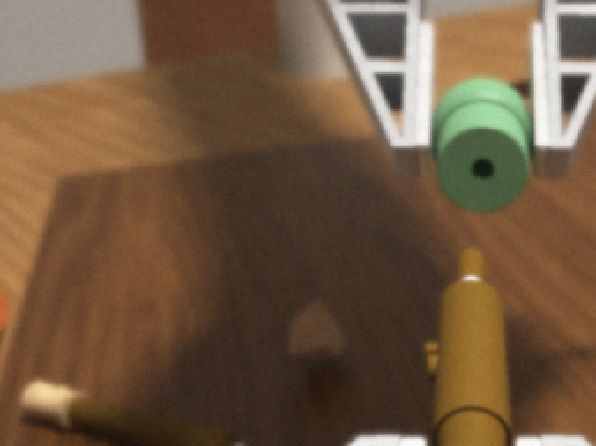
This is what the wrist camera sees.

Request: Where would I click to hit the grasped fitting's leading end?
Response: (470,259)

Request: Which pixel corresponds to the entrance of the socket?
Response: (482,169)

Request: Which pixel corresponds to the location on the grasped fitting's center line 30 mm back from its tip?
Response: (471,398)

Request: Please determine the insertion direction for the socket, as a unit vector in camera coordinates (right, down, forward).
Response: [-0.01, -0.26, 0.96]

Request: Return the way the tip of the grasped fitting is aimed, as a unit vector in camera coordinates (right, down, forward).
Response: [-0.02, -0.32, 0.95]

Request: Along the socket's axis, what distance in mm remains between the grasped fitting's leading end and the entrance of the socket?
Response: 26.8 mm

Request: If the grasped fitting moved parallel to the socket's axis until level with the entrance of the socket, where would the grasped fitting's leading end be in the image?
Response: (471,188)

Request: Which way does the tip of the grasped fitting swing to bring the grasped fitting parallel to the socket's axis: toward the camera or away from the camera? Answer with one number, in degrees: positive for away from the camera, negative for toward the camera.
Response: 3.6

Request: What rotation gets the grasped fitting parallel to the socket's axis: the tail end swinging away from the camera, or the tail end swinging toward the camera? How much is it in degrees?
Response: toward, 3.6°

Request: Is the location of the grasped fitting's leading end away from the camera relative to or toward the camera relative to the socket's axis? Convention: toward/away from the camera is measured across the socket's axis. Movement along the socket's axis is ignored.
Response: away

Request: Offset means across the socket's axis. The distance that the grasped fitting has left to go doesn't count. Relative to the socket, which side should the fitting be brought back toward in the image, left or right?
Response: Right

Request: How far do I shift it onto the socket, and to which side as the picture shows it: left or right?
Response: 1.8 mm to the right
